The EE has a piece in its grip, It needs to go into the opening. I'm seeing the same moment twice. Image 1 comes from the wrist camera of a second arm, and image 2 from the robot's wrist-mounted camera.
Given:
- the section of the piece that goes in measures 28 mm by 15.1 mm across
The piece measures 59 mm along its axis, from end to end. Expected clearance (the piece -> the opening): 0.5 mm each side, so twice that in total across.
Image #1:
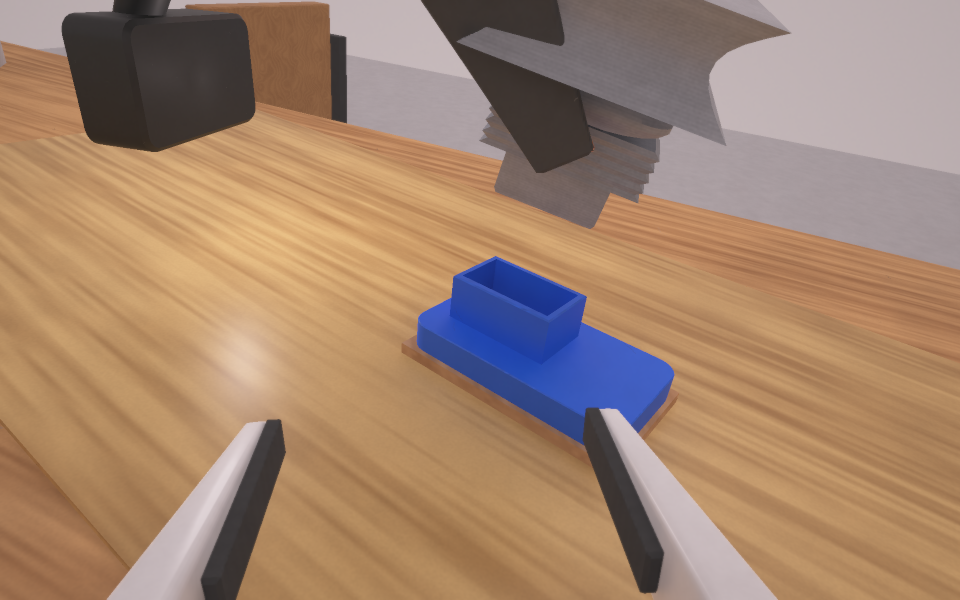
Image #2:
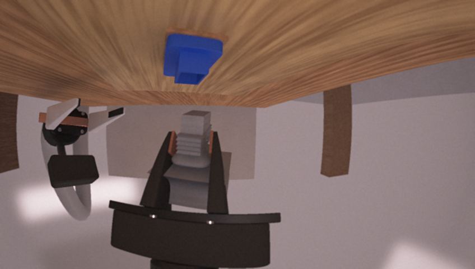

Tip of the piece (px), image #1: [546, 199]
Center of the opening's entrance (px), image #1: [519, 285]
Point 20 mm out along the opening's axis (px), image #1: [530, 220]
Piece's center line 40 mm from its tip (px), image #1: [606, 52]
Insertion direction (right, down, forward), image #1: [-0.11, 0.86, 0.49]
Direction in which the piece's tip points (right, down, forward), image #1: [-0.28, 0.76, 0.58]
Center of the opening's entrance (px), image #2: [189, 79]
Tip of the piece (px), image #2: [197, 112]
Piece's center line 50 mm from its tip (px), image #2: [195, 176]
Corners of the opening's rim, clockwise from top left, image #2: [180, 72], [205, 74], [196, 84], [176, 83]
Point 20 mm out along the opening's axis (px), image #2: [187, 106]
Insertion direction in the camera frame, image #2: [0.02, -1.00, -0.04]
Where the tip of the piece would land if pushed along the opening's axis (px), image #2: [199, 79]
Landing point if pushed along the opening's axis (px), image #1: [533, 277]

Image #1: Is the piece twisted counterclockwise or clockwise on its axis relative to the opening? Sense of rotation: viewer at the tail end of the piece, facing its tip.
Counterclockwise

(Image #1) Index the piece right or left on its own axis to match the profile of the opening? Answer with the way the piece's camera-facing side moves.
Left

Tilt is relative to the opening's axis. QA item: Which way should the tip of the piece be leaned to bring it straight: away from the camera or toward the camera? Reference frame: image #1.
The tip should be leaned 6° toward the camera.

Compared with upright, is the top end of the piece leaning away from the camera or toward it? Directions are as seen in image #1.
toward

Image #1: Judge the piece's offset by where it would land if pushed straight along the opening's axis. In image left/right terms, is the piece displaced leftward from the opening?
No

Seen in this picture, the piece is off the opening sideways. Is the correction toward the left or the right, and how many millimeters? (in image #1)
Toward the left, 3.5 mm

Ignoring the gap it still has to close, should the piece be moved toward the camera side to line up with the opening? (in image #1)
Yes

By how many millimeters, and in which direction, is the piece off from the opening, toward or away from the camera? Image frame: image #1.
6.1 mm away from the camera

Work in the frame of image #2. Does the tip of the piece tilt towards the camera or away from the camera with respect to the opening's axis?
Towards

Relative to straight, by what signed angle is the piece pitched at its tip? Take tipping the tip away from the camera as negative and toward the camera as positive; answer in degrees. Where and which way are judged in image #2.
+13°
